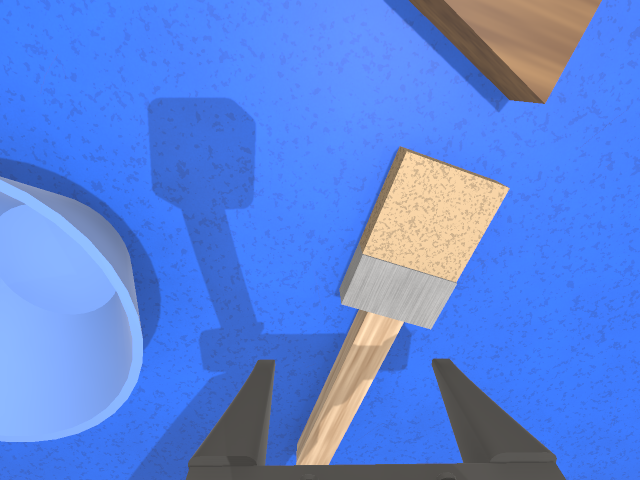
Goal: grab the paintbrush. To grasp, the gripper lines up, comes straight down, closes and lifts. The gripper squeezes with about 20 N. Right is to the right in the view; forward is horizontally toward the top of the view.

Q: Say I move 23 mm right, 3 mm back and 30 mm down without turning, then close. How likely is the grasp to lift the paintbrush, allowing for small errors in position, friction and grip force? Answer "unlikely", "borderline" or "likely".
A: borderline
